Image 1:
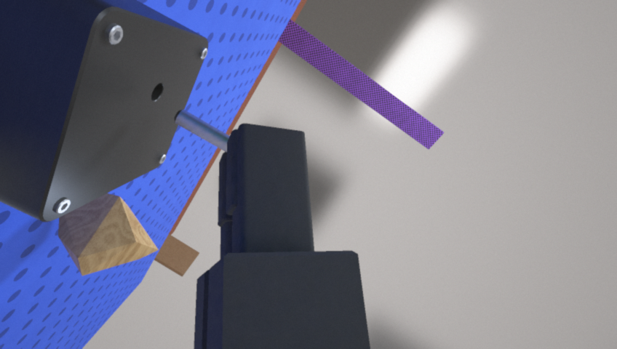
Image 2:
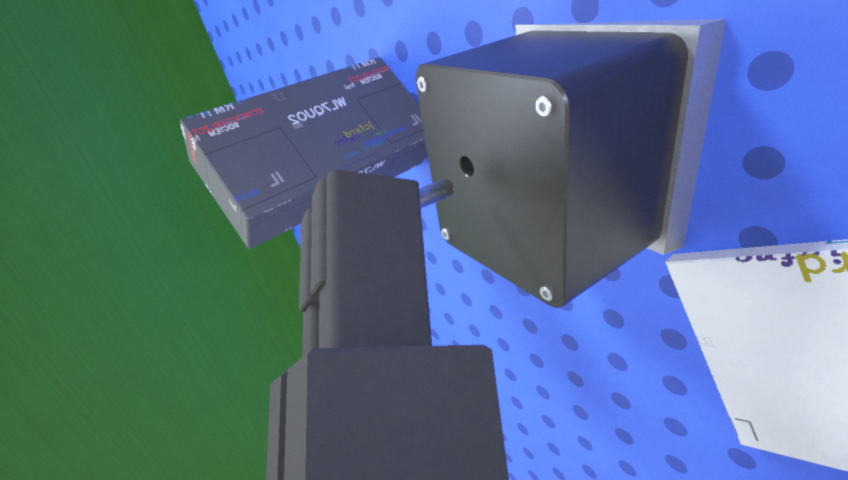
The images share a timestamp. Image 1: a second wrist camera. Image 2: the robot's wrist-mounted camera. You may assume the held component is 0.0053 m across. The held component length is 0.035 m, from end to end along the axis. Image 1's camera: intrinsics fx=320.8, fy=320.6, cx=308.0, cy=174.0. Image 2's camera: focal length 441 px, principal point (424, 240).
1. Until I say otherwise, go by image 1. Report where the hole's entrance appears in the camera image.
(157, 92)
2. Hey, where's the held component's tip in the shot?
(177, 114)
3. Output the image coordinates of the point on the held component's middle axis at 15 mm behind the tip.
(219, 139)
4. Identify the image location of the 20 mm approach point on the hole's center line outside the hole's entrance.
(214, 121)
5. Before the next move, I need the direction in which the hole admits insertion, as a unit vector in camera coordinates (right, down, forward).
[-0.88, -0.46, -0.08]
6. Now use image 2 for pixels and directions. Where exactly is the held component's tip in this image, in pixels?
(449, 186)
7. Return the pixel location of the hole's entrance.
(466, 166)
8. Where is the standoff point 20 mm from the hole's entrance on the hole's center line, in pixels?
(410, 191)
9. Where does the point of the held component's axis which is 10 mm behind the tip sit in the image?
(422, 197)
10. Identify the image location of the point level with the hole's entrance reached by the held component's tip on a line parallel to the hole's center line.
(474, 175)
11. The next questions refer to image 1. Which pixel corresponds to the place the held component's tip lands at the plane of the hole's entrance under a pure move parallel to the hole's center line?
(151, 101)
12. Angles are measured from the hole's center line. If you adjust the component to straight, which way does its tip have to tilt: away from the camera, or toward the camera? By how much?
Away from the camera, 6.3 degrees
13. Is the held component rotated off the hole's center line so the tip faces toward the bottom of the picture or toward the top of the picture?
Up
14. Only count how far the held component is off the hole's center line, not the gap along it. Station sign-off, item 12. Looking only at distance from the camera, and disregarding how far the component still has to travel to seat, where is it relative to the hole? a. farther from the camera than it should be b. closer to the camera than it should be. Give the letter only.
b
